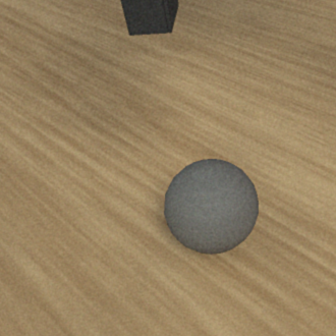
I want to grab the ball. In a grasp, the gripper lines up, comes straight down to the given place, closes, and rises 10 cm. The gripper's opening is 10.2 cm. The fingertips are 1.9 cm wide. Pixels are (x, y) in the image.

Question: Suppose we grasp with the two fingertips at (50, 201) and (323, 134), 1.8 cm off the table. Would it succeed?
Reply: No.
